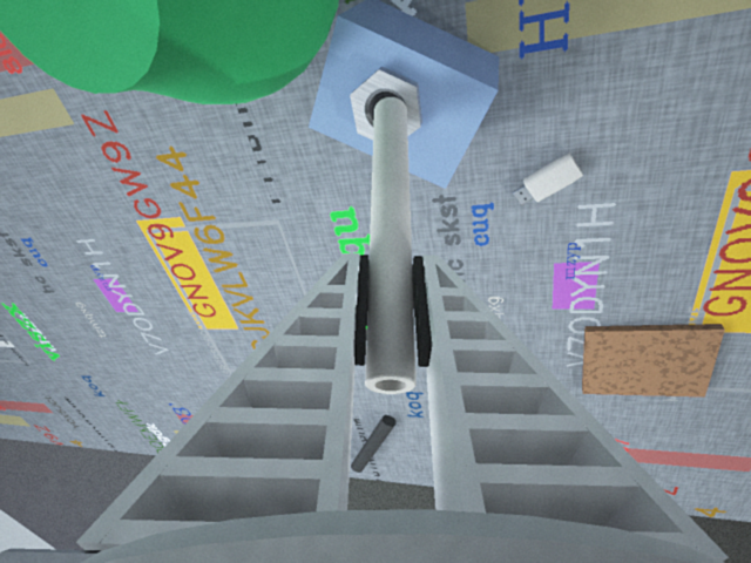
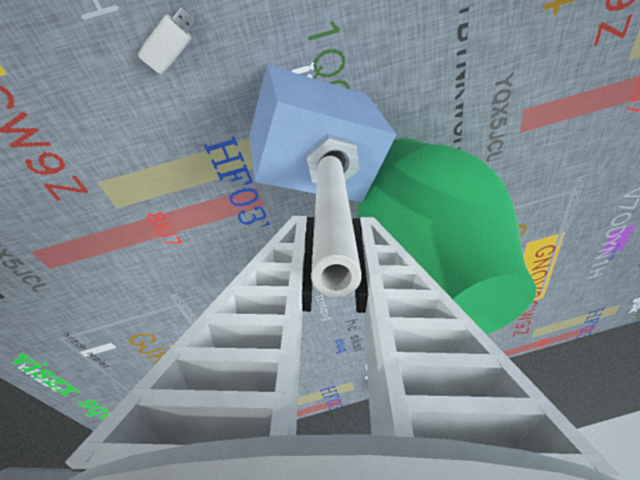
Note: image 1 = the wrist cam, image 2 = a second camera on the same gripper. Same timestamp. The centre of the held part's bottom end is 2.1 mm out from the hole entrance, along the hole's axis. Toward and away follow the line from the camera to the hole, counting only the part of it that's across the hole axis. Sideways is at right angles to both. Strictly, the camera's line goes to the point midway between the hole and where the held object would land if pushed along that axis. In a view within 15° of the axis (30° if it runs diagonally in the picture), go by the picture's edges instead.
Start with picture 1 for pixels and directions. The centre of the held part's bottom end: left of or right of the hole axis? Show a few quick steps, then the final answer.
Leading end at [390, 111], hole at [385, 111]
Gap along the axis ≈ 2.1 mm
Pushed straight in, it lands at [391, 109]
Its miss has a component of 4.9 px right
Scale that way ≈ 3.01 px/mm
Offset = 4.9 / 3.01 = 1.6 mm
Answer: right
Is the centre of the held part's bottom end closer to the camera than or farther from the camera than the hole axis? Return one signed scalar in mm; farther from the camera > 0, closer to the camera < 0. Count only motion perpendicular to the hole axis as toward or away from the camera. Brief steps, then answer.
Picture 1: leading end at [390, 111], hole at [385, 111]
Picture 2: leading end at [329, 168], hole at [333, 164]
Let g be the gap along the axis, d the offset away from picture 1's camera, and s the offset to the right in picture 1
s ≈ 1.6 mm
In picture 1 it looks -0.7 mm out along the axis: 0.36 g + 0.93 d - 0.01 s = -0.7
In picture 2 it looks 0.9 mm out along the axis: 0.55 g - 0.52 d - 0.66 s = 0.9
Solving: g = 2.1 mm, d = -1.5 mm
Answer: -1.5
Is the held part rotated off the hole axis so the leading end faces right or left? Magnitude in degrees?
18° left
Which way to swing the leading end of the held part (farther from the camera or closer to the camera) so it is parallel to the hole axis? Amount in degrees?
9° farther
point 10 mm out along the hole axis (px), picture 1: [379, 121]
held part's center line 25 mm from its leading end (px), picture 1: [390, 162]
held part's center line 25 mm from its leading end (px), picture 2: [330, 184]
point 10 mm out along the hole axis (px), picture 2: [338, 176]
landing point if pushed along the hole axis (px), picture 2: [328, 165]
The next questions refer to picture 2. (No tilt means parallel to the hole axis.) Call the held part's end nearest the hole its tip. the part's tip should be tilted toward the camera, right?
yes
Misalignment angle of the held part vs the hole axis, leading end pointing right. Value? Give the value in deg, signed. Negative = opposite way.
4
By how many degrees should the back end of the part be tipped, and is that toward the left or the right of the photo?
4°, toward the right.
